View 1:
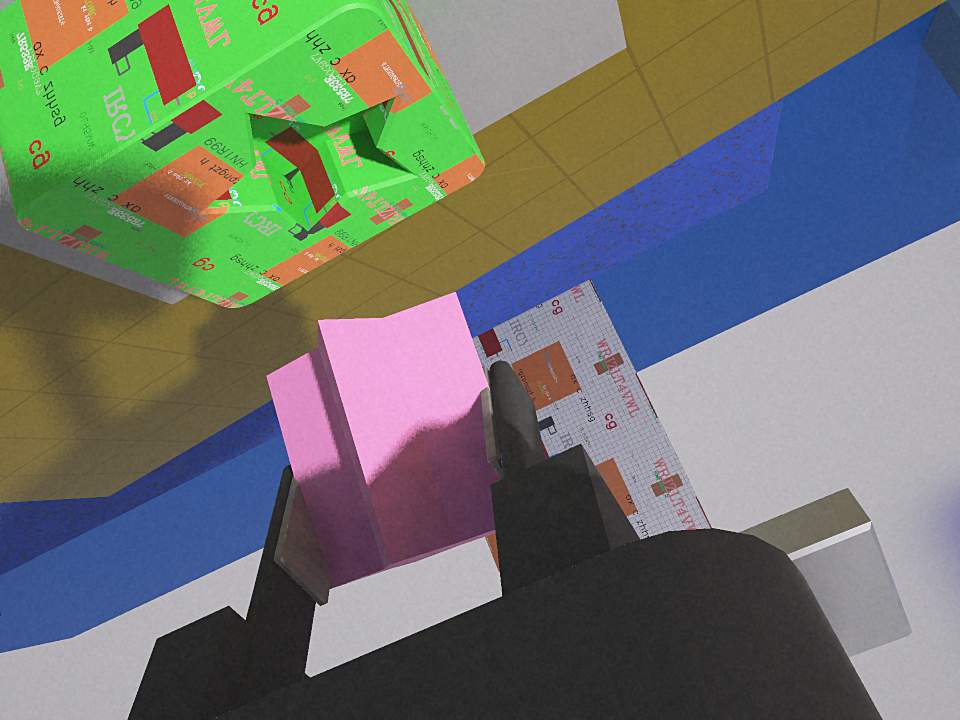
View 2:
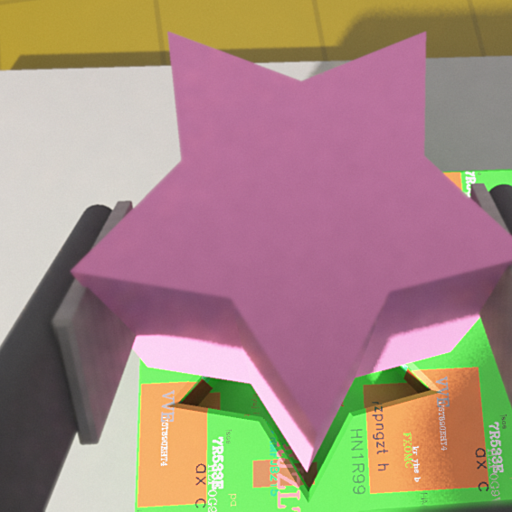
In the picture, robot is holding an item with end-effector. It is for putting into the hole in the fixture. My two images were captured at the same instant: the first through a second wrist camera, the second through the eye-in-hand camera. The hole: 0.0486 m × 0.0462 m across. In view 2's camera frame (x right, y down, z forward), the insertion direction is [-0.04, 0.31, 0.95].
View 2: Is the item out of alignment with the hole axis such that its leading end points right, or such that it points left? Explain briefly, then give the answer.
Leading end at [300, 311]
30 mm back along its center line: [304, 242]
If it were straight, that would be at [285, 250]
The difference has a component of 18.5 px right
At about 9.02 px/mm, that's 18.5 / 9.02 = 2.1 mm
Its back end leans asin(2.1 / 30) = 4° that way, so its leading end points left
So: Left

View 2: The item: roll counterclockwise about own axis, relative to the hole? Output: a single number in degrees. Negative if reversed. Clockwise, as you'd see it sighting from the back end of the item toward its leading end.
1

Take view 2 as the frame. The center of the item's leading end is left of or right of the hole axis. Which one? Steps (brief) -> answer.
Leading end at [300, 311], hole at [304, 354]
Gap along the axis ≈ 42.2 mm
Pushed straight in, it lands at [312, 361]
Its miss has a component of 8.6 px right
Scale that way ≈ 5.19 px/mm
Offset = 8.6 / 5.19 = 1.7 mm
So: Right

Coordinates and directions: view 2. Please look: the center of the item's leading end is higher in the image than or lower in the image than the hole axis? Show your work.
Leading end at [300, 311], hole at [304, 354]
Gap along the axis ≈ 42.2 mm
Pushed straight in, it lands at [312, 361]
Its miss has a component of 6.1 px down in the image
Scale that way ≈ 5.14 px/mm
Offset = 6.1 / 5.14 = 1.2 mm
So: Lower

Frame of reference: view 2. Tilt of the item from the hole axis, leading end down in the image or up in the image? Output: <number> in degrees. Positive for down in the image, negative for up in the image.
2

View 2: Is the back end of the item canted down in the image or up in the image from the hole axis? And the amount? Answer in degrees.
2° up

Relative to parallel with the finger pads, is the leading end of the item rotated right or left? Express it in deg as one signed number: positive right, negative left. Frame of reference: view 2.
-4
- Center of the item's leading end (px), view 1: [373, 341]
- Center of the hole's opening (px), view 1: [318, 172]
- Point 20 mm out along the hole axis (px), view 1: [347, 248]
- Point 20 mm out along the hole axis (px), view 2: [298, 334]
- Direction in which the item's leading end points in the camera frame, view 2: [-0.11, 0.34, 0.94]
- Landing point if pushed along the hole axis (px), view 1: [309, 173]

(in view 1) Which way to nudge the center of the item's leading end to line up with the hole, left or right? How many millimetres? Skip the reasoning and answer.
1.9 mm right

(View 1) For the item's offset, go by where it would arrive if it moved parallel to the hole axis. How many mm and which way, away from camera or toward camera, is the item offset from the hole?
0.7 mm toward the camera.

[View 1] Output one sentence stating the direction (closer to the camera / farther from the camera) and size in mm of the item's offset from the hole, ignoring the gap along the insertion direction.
The item is 0.7 mm closer to the camera.
